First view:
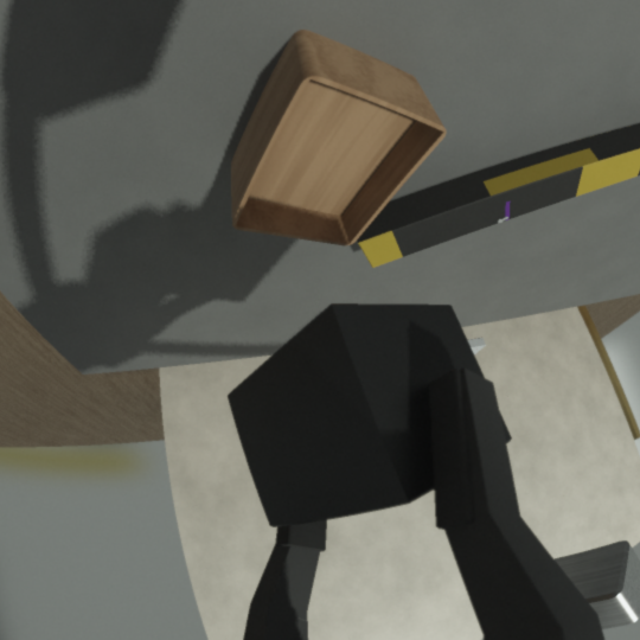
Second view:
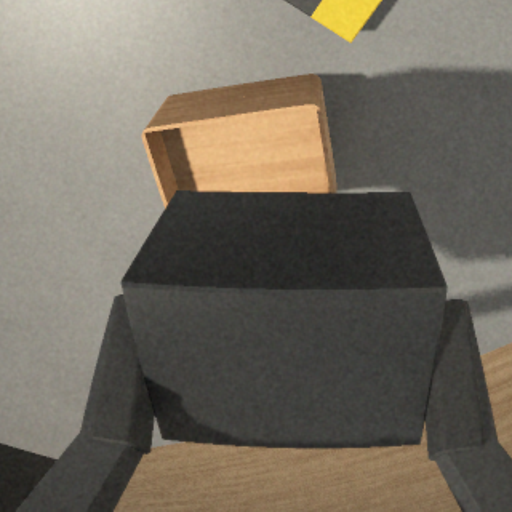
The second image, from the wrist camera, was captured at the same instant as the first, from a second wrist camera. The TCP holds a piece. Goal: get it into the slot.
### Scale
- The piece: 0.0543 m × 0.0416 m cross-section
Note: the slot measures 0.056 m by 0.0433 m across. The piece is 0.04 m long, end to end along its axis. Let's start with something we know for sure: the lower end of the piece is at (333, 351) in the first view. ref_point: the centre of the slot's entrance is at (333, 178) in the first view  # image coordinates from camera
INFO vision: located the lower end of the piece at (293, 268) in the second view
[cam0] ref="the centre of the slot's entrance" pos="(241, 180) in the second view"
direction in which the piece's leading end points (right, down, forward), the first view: [-0.37, -0.86, 0.36]
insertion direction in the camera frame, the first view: [-0.28, -0.85, 0.46]
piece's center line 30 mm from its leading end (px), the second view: (287, 348)
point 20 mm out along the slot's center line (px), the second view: (233, 215)
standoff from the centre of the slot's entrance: 46.7 mm
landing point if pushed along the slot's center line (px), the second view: (299, 173)
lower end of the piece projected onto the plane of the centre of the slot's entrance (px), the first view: (305, 218)
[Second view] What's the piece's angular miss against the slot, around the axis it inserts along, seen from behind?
9 degrees clockwise
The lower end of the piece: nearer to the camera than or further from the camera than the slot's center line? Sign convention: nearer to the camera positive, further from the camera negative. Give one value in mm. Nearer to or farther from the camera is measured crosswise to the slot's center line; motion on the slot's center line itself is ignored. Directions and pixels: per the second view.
+6.0
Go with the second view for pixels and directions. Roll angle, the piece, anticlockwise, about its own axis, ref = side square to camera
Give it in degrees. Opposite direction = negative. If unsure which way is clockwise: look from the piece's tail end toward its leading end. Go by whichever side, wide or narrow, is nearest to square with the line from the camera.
+5
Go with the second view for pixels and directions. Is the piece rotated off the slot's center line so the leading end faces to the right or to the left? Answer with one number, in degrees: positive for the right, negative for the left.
+2
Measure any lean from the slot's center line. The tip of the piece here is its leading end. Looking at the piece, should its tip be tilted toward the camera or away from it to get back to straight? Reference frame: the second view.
toward
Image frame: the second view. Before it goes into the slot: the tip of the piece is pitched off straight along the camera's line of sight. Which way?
Away from the lens
